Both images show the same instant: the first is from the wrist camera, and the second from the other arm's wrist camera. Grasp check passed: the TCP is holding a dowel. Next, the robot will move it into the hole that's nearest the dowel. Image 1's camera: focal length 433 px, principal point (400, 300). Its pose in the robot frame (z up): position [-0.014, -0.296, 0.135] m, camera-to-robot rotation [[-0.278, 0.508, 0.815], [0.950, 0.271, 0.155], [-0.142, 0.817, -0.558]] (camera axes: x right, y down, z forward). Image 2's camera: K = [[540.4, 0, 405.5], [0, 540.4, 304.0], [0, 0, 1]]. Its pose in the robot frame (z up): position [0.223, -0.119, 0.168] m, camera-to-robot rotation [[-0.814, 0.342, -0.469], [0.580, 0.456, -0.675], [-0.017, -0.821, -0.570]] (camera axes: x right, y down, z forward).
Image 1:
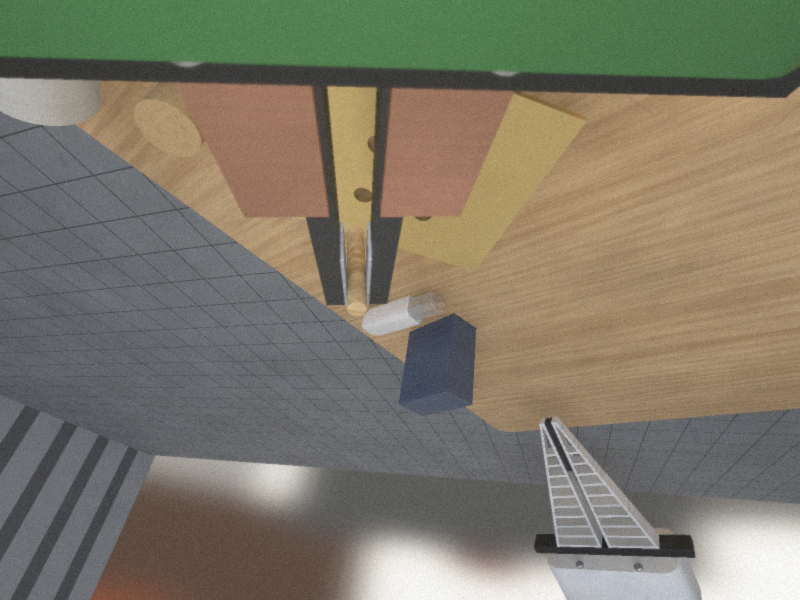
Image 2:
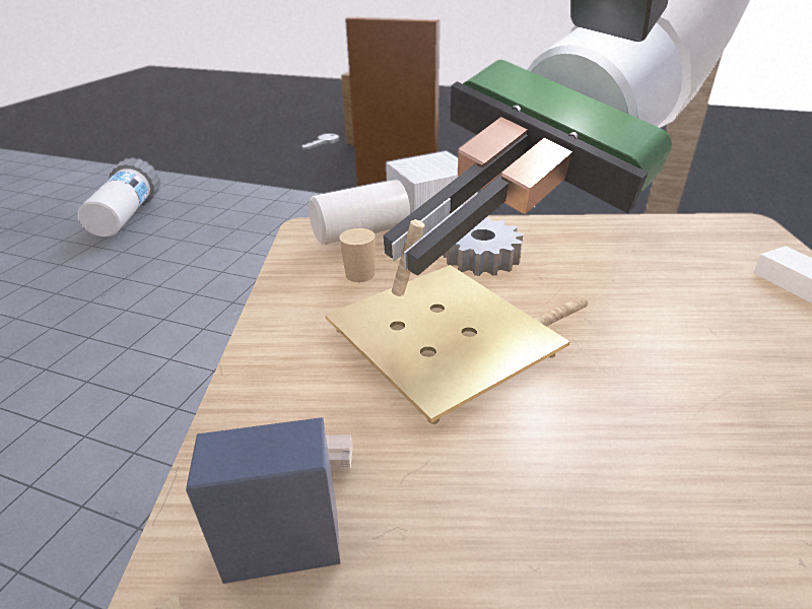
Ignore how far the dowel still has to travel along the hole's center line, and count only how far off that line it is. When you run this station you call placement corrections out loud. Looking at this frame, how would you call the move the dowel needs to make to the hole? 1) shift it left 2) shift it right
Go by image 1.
1
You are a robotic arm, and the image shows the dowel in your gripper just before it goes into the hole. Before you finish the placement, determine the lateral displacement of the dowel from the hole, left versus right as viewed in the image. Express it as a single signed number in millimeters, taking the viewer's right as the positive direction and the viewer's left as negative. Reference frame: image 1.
+0.9 mm
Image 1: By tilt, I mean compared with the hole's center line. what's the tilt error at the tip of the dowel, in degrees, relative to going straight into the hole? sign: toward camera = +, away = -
-11°
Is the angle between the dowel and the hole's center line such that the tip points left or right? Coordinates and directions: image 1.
left
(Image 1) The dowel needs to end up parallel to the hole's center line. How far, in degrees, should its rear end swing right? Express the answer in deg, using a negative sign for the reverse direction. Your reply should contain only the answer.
-10
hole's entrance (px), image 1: (363, 195)
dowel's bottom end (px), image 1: (355, 232)
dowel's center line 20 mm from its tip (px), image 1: (356, 270)
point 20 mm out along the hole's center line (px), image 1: (352, 232)
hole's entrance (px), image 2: (397, 325)
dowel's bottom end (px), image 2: (397, 292)
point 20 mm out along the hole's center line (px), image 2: (396, 291)
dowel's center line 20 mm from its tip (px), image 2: (408, 257)
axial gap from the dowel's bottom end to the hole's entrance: 19.7 mm
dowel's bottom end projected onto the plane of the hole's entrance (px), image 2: (398, 326)
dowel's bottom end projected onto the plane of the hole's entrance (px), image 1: (365, 195)
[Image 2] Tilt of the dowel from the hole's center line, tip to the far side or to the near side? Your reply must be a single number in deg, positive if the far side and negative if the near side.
+3
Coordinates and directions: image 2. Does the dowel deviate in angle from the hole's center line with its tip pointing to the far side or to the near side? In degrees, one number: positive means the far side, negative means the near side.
+3
